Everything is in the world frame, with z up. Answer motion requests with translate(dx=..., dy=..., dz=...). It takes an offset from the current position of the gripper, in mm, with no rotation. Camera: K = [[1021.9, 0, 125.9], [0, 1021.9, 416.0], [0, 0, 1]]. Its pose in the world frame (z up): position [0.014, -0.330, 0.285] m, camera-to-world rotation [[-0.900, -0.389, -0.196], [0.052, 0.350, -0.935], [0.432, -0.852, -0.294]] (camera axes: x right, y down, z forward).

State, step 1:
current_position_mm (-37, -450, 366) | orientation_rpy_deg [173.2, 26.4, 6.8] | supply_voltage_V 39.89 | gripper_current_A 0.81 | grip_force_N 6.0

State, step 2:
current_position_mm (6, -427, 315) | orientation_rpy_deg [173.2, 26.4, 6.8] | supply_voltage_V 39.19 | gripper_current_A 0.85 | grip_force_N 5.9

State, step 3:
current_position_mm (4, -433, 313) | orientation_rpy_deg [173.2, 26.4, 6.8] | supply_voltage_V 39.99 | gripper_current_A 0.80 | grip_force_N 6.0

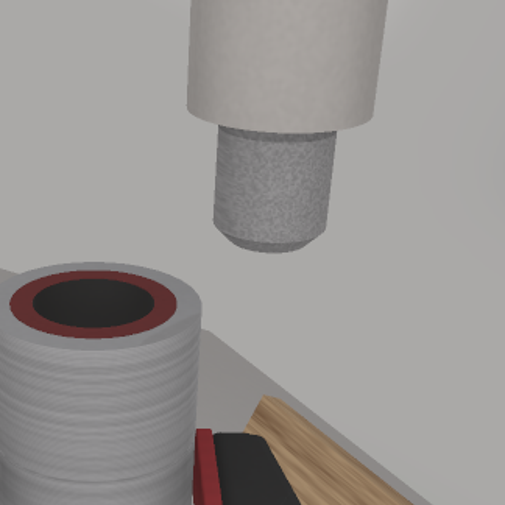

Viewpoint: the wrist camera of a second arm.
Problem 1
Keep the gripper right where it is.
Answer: translate(dx=0, dy=0, dz=0)
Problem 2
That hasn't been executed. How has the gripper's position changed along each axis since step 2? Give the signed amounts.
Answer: (-2, -6, -2)
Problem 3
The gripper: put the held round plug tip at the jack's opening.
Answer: translate(dx=15, dy=5, dz=-13)
